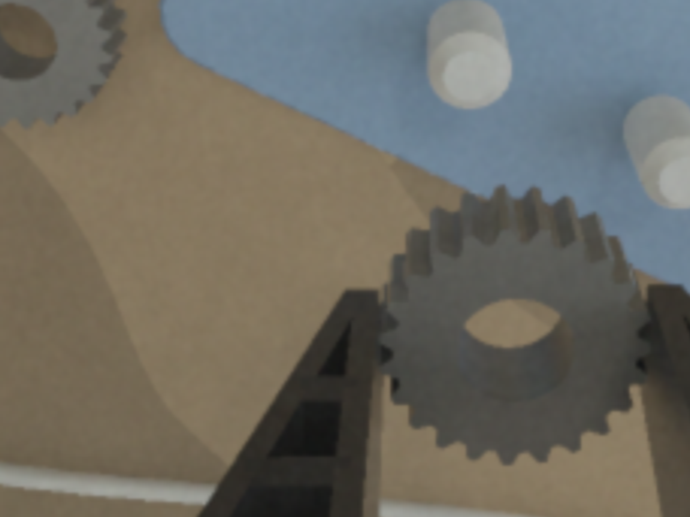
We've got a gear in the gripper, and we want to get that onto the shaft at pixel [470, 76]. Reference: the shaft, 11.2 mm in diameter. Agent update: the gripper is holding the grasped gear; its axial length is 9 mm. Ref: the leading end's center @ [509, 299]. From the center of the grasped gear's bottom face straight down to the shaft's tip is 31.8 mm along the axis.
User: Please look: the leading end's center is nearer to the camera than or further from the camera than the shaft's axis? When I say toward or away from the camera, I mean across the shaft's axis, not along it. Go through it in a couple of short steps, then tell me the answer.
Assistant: Leading end at [509, 299], shaft at [470, 76]
Gap along the axis ≈ 31.8 mm
Pushed straight on, it lands at [489, 156]
Its miss has a component of 81.4 px further from the camera
Scale that way ≈ 6.76 px/mm
Offset = 81.4 / 6.76 = 12.0 mm
=> further
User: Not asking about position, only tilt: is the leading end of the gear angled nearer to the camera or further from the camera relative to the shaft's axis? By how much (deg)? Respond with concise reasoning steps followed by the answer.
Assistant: If it were straight, the gear would be seen about 36° from end-on
It's seen about 34° from end-on
Its rear end leans 36 - 34 = 2° nearer to the camera, so its leading end points further from the camera
=> further, 2 degrees
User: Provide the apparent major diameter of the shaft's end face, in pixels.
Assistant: 54 px
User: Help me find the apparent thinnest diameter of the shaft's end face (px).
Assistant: 49 px
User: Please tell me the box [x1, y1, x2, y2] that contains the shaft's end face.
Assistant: [443, 51, 497, 101]
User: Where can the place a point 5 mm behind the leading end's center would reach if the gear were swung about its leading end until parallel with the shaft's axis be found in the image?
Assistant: [513, 329]
